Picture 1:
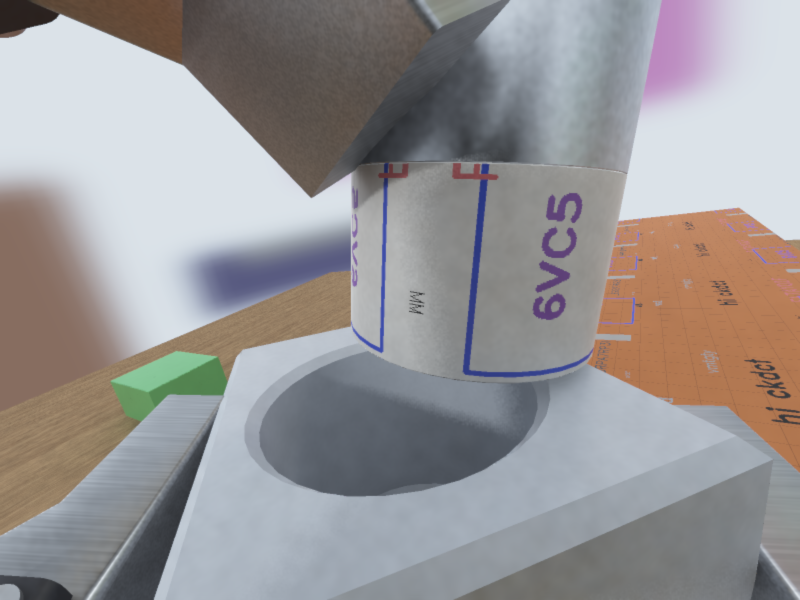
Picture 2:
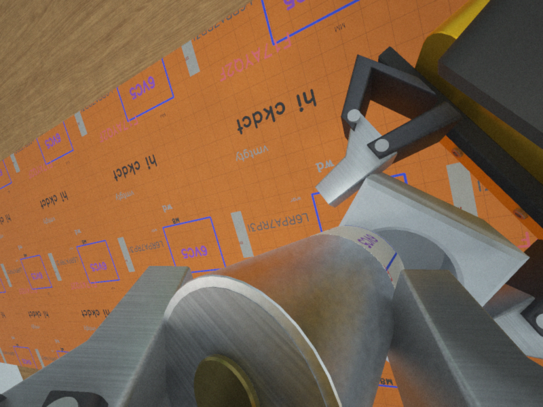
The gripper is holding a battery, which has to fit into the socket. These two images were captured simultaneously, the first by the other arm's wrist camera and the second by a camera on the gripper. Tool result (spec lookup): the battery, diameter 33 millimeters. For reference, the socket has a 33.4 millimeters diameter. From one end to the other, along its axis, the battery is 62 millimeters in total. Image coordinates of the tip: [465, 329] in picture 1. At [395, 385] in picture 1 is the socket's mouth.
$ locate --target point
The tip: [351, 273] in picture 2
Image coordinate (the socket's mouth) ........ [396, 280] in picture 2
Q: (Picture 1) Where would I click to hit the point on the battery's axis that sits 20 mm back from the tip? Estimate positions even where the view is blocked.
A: [478, 185]
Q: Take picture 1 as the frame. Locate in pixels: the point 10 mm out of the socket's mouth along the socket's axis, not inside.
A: [384, 309]
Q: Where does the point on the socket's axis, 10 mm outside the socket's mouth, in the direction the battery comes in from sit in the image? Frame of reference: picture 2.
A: [395, 295]
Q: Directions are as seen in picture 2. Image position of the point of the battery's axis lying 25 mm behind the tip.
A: [324, 300]
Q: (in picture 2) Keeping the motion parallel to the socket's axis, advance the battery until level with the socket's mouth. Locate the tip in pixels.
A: [353, 269]
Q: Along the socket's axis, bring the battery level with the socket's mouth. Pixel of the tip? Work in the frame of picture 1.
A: [467, 349]
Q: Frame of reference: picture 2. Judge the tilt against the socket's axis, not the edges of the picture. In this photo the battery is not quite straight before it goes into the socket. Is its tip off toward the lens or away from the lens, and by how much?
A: Away from the lens, 6°
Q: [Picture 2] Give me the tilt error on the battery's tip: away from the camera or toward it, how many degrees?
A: Away from the camera, 6°
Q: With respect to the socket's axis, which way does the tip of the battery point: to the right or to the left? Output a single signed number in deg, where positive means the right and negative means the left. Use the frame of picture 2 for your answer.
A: 7
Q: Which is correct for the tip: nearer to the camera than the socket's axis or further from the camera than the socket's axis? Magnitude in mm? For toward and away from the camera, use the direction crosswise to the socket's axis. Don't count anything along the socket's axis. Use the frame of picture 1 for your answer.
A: 9.0 mm further
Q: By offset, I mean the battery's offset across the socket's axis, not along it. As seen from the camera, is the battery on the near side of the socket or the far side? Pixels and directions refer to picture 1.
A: far
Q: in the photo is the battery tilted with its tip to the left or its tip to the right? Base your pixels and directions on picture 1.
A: left
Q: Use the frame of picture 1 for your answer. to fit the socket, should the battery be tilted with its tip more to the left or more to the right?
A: right
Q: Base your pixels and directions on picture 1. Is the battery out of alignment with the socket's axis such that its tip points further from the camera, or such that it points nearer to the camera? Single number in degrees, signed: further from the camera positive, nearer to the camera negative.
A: 1
